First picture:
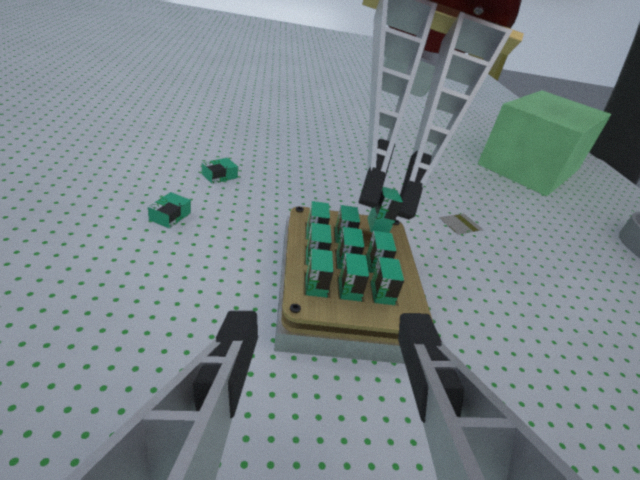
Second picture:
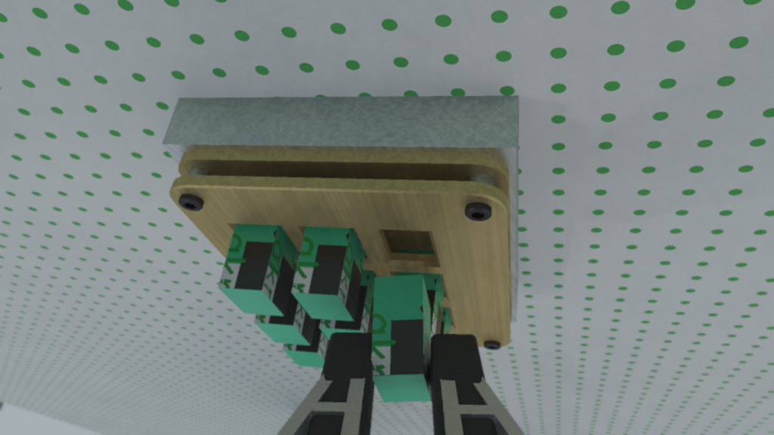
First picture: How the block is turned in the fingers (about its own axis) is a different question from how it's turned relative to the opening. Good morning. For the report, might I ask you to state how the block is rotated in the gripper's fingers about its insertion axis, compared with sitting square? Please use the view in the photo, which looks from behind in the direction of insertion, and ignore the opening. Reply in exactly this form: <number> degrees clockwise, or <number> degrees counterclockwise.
8 degrees counterclockwise

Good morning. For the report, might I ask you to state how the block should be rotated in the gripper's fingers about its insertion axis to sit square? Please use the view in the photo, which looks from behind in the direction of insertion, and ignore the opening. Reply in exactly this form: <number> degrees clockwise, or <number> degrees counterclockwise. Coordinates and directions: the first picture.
8 degrees clockwise

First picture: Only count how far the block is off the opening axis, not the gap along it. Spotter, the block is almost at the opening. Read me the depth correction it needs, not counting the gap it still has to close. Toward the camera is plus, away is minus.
-2.3 mm

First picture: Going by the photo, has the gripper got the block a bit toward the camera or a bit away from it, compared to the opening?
A bit toward the camera, 2.3 mm.

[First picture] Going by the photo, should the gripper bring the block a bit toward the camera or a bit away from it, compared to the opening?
A bit away from the camera, 2.3 mm.

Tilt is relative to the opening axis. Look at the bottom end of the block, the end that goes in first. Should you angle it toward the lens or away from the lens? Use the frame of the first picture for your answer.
away

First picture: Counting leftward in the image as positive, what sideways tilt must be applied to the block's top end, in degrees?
5°

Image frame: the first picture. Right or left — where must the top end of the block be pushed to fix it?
It must be pushed to the left.

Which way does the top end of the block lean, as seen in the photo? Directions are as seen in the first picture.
Right
